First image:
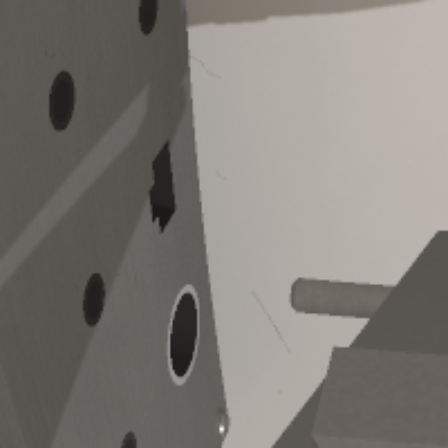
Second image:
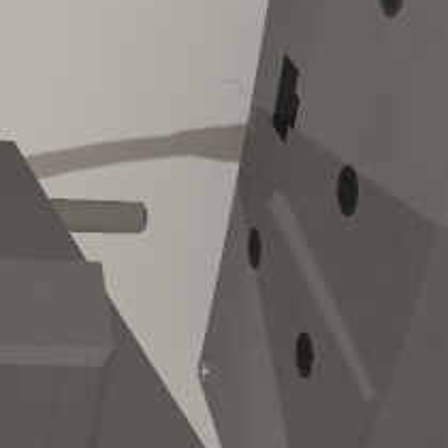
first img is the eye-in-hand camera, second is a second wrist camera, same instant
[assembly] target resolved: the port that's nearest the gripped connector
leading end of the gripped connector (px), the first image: [292, 294]
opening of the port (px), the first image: [94, 299]
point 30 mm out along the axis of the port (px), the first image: [332, 332]
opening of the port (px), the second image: [347, 190]
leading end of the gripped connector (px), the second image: [145, 217]
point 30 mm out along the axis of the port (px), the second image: [112, 191]
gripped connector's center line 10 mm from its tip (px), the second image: [63, 215]
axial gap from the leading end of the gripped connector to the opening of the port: 25.4 mm
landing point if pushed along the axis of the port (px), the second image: [338, 216]
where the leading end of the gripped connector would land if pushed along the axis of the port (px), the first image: [91, 267]
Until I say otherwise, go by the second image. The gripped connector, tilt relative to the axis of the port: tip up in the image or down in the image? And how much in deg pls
down, 1°
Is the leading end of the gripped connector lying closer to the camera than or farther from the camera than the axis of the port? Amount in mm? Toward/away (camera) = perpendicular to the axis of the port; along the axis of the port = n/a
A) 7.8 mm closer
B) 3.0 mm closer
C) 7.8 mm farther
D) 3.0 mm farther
D
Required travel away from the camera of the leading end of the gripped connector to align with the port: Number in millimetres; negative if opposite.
-3.0
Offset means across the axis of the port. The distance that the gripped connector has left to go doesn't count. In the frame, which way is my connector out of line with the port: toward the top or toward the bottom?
bottom
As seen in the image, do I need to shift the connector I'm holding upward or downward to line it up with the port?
upward
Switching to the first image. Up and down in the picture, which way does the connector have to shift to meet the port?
Down
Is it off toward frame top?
Yes
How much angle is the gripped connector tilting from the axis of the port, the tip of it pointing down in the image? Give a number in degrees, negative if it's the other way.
1
